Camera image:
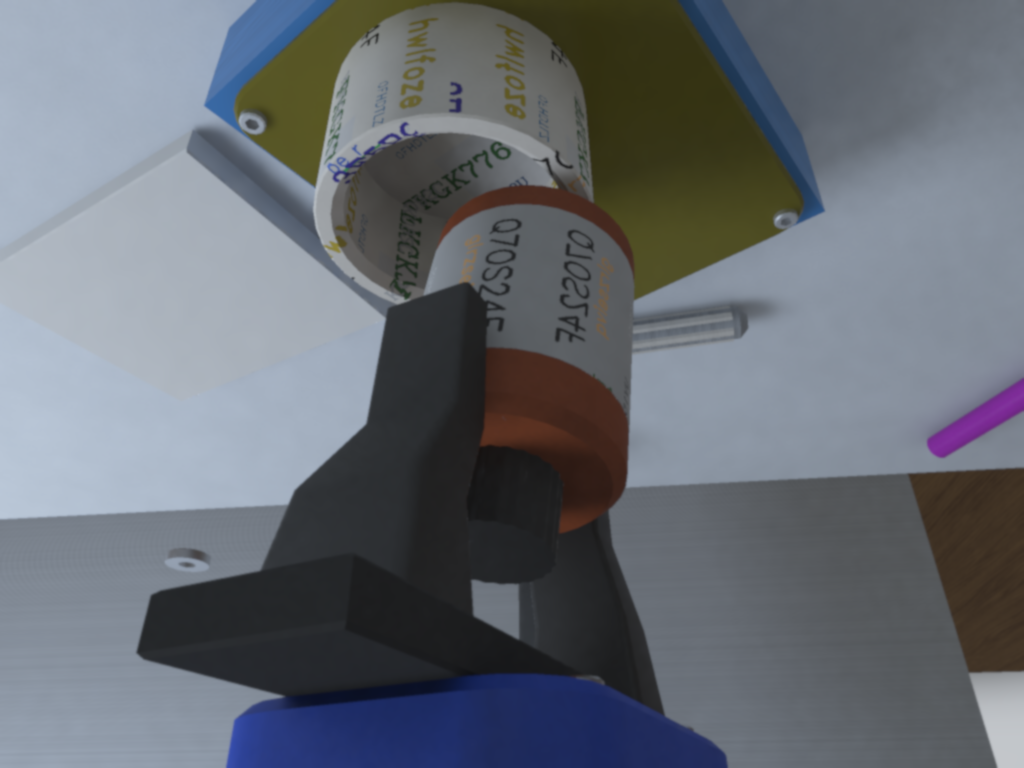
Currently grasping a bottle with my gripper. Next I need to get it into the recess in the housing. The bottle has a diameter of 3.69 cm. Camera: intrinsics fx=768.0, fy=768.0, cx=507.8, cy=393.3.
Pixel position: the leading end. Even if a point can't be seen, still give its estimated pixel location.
(535, 261)
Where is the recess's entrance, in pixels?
(455, 231)
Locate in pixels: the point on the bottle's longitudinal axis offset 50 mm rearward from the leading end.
(500, 484)
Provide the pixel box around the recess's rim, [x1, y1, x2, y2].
[342, 141, 566, 301]
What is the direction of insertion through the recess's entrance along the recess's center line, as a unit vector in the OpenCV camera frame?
[0.00, -0.85, 0.53]
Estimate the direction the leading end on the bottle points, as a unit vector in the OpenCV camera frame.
[0.13, -0.77, 0.63]
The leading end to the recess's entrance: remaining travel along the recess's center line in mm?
3.0 mm
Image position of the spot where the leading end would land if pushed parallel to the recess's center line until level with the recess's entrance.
(535, 249)
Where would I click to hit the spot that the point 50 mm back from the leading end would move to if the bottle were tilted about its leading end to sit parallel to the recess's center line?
(541, 506)
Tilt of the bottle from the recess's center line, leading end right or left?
Right
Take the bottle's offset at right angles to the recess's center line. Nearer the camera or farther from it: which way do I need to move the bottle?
Nearer the camera.
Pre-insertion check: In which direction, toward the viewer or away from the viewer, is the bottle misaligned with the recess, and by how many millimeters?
Away from the viewer, 4.5 mm
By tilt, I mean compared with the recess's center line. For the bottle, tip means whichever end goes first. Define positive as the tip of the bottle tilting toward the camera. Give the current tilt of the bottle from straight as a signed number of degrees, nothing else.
-7
